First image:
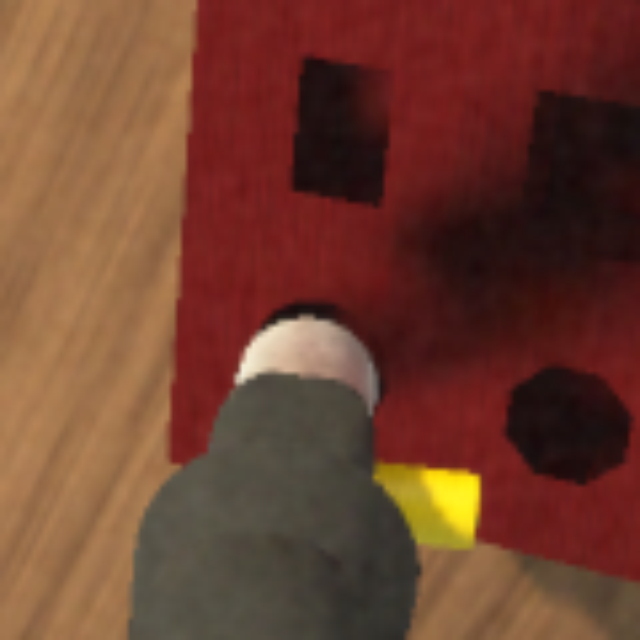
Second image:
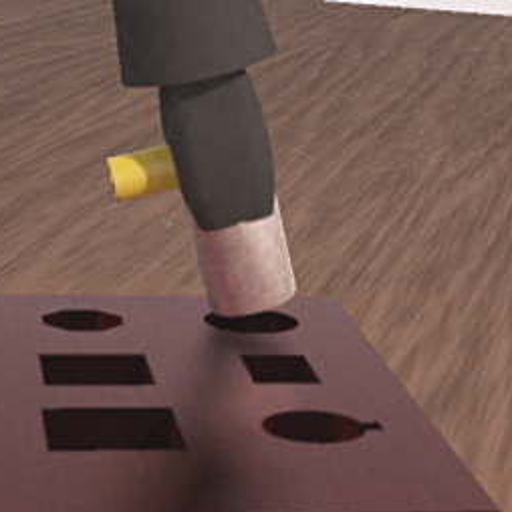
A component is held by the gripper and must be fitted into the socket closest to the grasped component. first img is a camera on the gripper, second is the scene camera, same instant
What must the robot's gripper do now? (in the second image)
Tilt the component's tail end 15° right and 3° to the far side, pivoting on its tip. Then push it straight in.
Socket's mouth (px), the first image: (318, 368)
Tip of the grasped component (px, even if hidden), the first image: (307, 378)
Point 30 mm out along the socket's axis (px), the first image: (183, 526)
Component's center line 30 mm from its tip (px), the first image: (277, 562)
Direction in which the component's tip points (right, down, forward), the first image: [0.11, -0.34, 0.93]
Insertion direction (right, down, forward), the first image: [0.37, -0.31, 0.88]
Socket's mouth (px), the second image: (251, 320)
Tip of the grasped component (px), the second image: (253, 300)
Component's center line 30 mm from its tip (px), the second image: (200, 72)
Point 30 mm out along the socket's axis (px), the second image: (261, 88)
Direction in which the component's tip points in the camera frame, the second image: [0.19, 0.90, 0.39]
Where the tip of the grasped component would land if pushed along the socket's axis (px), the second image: (252, 321)
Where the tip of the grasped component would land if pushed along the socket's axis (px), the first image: (318, 366)
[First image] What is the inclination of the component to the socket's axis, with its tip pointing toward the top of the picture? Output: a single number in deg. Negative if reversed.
1
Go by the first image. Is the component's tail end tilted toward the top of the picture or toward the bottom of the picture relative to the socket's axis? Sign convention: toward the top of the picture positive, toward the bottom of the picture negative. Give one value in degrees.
-1
